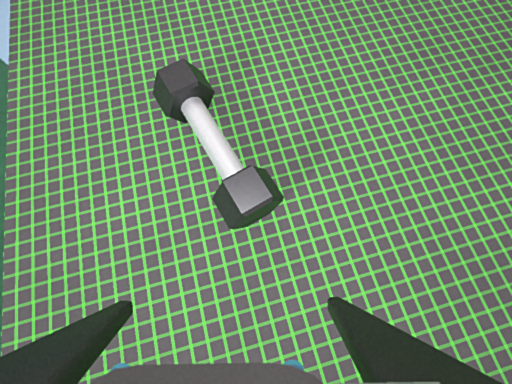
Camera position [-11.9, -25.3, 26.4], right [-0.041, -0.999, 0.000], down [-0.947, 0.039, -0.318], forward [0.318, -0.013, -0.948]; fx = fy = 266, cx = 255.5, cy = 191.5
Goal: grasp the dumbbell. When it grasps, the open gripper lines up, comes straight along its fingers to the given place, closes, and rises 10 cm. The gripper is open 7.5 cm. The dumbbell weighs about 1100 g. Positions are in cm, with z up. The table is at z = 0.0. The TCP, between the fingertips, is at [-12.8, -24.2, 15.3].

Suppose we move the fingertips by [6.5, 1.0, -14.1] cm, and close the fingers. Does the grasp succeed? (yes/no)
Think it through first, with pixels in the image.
Open fingertips: [193, 221] and [271, 220]
Their height above the table: 1.2 cm
Way in: clear.
The fingers overlap it by 2.5 cm from their tips.
They meet a corner or a slope.
That's too steep for friction to hold.
Answer: no

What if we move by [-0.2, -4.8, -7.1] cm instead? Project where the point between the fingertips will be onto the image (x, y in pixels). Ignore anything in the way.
[316, 295]

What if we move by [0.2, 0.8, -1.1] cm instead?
[213, 299]
